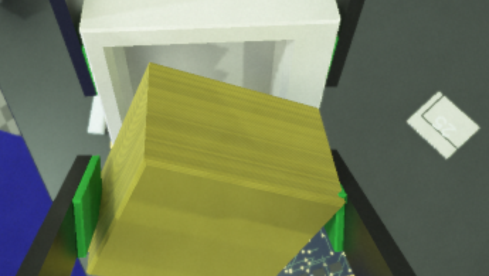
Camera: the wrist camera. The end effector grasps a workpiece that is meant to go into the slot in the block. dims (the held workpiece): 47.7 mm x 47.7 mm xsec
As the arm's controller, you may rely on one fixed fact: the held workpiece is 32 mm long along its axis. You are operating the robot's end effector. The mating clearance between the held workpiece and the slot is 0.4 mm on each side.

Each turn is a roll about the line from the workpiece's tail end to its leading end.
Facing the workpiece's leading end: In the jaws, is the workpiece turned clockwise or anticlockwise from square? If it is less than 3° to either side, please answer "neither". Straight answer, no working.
Anticlockwise
